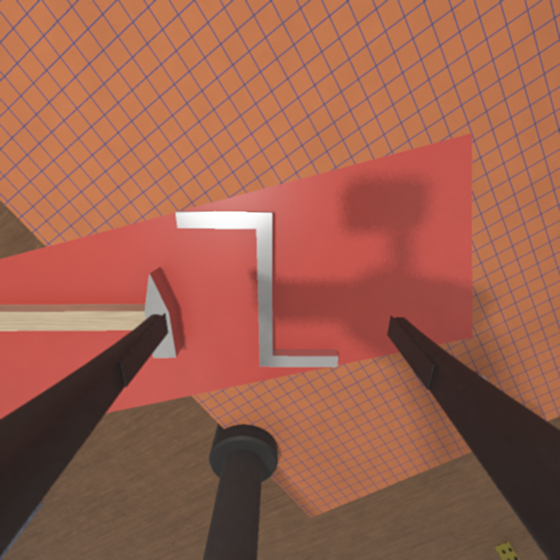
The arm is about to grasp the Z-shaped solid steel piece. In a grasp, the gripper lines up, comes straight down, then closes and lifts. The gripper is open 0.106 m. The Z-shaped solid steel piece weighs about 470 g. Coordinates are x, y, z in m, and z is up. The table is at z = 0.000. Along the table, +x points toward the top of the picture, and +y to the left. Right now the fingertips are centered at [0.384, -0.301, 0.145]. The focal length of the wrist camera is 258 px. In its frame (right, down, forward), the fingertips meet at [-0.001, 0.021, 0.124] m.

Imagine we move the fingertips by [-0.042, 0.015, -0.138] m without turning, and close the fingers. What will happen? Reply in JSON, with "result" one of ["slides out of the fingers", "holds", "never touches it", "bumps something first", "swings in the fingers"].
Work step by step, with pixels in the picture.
Open fingertips: [213, 293] and [315, 294]
Their height above the table: 0.007 m
Way in: clear.
The fingers overlap it by 0.007 m from their tips.
Width at the pads: 0.013 m
Once gripped, the pads press on it head-on.
Weight: about 470 g
Center of mass: [265, 295], 0.001 m horizontally from the middle of where it's gripped
The pads can hold that.
Answer: {"result": "holds"}

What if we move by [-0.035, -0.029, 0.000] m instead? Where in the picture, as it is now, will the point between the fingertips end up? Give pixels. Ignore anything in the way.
[333, 383]

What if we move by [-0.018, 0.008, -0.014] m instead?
[264, 339]

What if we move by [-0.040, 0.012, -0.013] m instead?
[256, 373]

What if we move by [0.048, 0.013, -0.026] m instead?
[253, 216]
